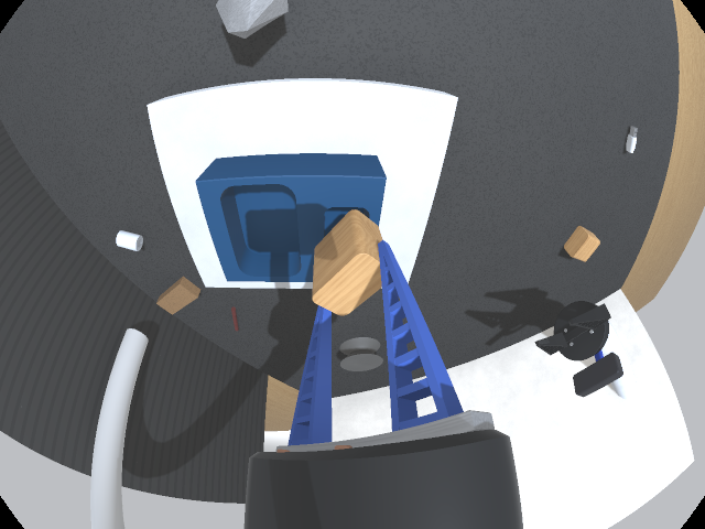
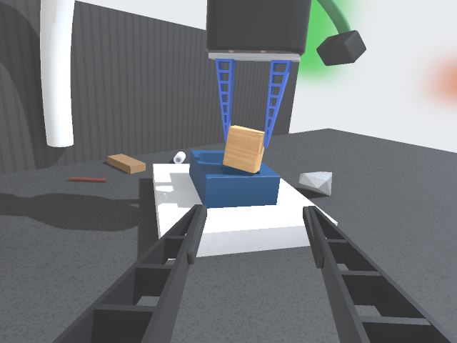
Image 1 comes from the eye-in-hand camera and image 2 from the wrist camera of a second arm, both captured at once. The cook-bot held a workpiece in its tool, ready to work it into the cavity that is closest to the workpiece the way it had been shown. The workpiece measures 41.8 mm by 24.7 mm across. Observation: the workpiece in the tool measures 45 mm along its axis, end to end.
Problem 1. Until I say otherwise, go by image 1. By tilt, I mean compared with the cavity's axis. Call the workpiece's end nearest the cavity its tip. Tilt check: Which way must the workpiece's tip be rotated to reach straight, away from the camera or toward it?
The tip must be rotated 5° toward the camera.

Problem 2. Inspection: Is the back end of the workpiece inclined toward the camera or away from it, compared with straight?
The back end is inclined 5° toward the camera.

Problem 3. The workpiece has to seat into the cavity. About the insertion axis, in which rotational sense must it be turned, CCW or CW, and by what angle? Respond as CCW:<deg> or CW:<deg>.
CCW:38

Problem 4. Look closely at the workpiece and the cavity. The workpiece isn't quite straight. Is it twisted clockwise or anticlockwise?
clockwise
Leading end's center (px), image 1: (346, 239)
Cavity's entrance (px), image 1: (345, 236)
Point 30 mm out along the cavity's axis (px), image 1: (348, 268)
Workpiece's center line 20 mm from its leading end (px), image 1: (348, 258)
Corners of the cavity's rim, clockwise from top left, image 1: (324, 206), (370, 207), (363, 261), (324, 261)
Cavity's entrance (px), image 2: (239, 170)
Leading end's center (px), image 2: (241, 166)
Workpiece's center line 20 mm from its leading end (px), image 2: (244, 150)
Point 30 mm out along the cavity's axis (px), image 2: (242, 146)
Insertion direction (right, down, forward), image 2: [-0.08, 0.94, 0.32]
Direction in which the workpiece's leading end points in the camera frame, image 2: [-0.17, 0.94, 0.29]
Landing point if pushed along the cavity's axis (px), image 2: (240, 170)
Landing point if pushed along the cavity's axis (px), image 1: (345, 235)
